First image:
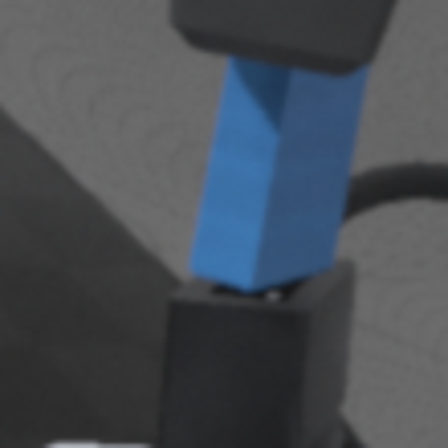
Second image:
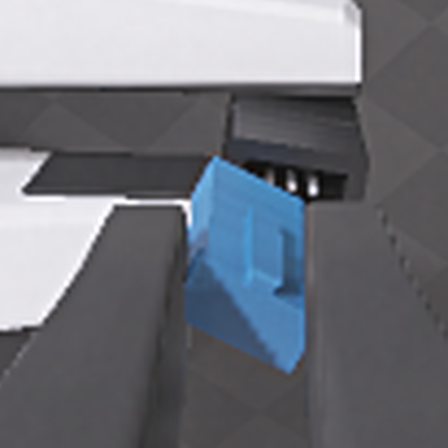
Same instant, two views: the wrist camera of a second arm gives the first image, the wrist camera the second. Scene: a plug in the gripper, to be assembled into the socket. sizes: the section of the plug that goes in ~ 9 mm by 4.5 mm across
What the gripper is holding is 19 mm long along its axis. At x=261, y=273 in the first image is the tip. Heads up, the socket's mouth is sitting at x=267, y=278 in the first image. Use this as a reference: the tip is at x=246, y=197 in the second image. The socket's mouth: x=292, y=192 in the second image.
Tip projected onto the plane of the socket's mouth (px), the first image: x=259, y=295
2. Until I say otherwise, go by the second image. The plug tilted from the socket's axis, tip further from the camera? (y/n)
No
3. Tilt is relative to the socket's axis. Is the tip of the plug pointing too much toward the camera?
Yes
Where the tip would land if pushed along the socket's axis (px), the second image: x=246, y=192
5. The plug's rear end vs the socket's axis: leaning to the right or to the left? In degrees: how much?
0°
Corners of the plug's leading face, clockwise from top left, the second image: x=214, y=154, x=302, y=198, x=278, y=239, x=191, y=195
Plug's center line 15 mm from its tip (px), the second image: x=245, y=287
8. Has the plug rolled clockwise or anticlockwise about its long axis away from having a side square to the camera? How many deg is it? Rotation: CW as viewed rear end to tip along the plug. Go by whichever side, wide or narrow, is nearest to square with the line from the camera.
Clockwise, 27°
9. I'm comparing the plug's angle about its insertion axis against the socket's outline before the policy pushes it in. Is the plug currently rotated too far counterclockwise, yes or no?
No.
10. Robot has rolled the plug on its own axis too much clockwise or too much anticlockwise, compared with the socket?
clockwise
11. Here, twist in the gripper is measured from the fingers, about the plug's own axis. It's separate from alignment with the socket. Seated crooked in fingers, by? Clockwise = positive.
+29°
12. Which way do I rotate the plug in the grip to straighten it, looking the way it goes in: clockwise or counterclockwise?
counterclockwise
